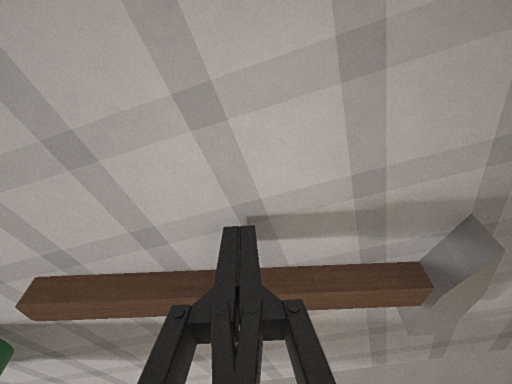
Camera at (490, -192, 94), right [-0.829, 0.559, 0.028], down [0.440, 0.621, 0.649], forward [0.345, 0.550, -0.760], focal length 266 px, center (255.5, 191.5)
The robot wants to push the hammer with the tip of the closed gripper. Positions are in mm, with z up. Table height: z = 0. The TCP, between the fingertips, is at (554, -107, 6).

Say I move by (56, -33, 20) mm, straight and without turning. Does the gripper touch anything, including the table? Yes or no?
No

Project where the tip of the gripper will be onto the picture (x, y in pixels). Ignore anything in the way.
(99, 281)

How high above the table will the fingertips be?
26 mm
